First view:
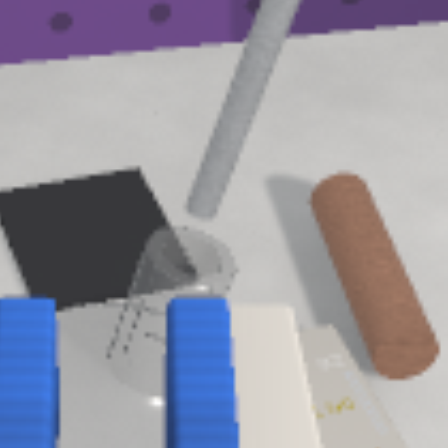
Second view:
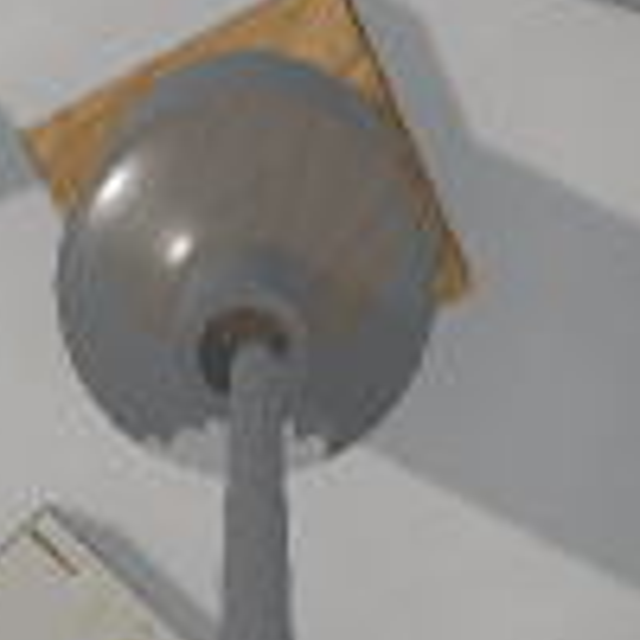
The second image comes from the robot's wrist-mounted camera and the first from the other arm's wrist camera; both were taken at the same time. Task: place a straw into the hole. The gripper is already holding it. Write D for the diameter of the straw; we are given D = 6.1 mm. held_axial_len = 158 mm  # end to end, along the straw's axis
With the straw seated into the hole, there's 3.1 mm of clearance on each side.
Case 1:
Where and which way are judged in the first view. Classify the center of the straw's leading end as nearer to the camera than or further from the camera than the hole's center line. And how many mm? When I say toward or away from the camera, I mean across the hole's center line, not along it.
nearer, 1 mm
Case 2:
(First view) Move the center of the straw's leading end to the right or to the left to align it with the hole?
right
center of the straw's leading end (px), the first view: (200, 209)
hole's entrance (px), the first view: (192, 255)
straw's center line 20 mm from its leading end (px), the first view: (232, 126)
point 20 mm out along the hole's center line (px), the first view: (223, 175)
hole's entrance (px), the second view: (244, 354)
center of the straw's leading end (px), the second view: (255, 367)
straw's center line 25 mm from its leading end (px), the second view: (255, 418)
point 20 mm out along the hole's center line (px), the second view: (243, 391)
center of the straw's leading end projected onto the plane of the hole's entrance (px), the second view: (255, 347)
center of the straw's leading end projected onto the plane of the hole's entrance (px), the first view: (183, 253)
